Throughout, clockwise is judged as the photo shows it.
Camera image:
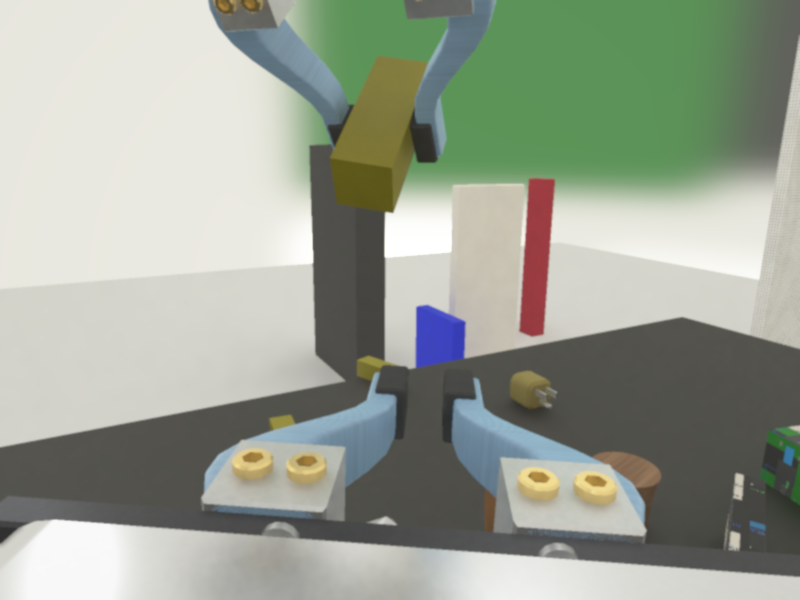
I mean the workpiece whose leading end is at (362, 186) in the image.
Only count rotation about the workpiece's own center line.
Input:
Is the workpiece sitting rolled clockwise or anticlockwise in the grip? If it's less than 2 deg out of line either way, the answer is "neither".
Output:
Clockwise

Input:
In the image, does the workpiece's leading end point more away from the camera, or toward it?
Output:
Toward
